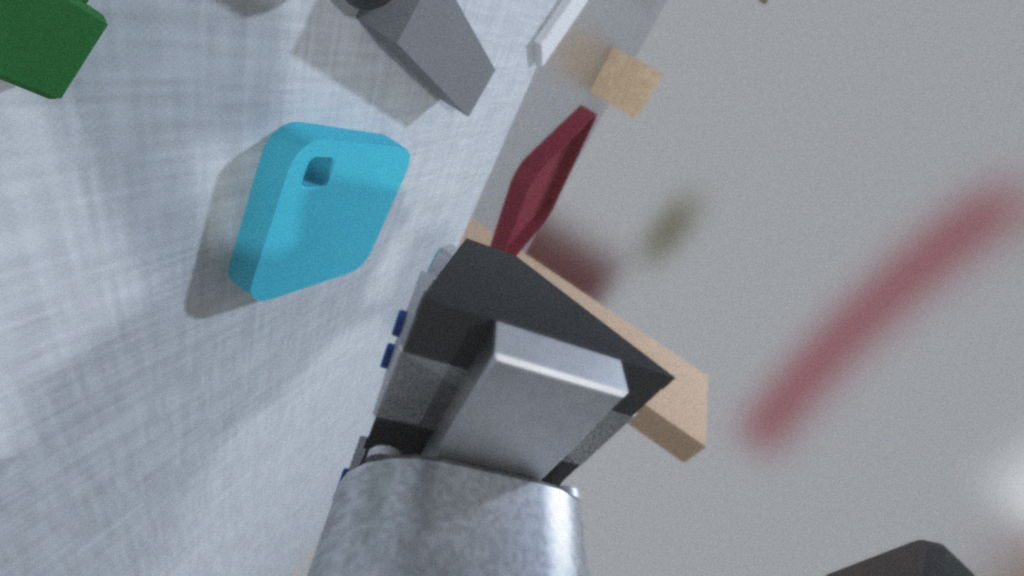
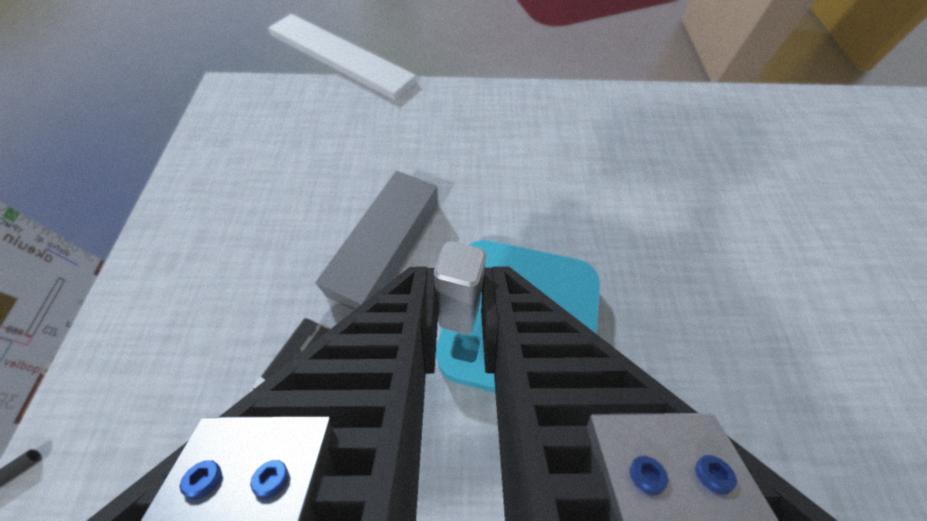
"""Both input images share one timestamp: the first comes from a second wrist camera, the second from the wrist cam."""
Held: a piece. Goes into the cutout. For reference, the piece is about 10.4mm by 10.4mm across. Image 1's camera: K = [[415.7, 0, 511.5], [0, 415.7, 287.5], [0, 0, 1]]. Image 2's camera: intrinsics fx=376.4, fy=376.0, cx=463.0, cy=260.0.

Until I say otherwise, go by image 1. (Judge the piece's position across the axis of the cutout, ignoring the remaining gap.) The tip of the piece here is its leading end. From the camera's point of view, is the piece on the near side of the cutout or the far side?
The near side.

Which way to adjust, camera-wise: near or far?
Far.

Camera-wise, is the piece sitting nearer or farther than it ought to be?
nearer
